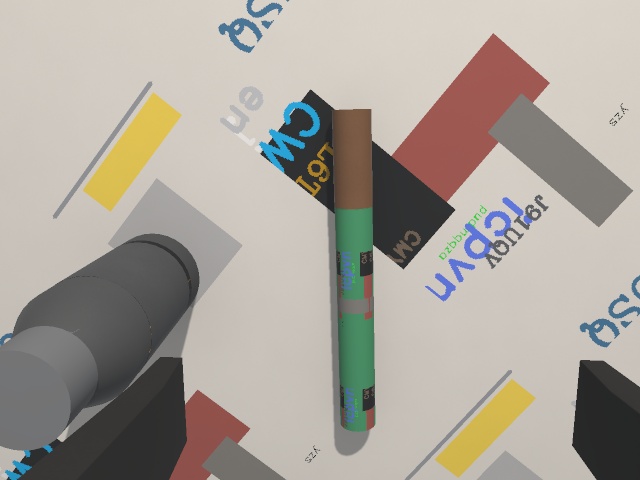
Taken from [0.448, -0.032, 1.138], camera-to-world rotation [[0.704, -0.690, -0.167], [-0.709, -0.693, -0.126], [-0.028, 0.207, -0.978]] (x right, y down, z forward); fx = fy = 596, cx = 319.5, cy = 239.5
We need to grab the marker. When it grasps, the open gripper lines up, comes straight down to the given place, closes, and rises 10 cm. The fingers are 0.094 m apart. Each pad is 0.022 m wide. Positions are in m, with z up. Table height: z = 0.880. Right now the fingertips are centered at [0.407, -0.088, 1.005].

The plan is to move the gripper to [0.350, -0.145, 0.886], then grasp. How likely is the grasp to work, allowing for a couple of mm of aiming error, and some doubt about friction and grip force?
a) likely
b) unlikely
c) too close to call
c

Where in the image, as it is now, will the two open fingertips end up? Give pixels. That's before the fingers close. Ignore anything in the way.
[258, 439] and [461, 441]

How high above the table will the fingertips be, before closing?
0.006 m

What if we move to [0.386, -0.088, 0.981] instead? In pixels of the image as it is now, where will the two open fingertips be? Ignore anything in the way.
[158, 406] and [486, 409]

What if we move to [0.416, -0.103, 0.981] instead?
[269, 374] and [605, 376]

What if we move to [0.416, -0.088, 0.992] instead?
[222, 351] and [585, 354]

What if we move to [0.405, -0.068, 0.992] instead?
[137, 328] and [500, 330]

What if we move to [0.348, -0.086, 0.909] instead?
[146, 380] and [372, 382]
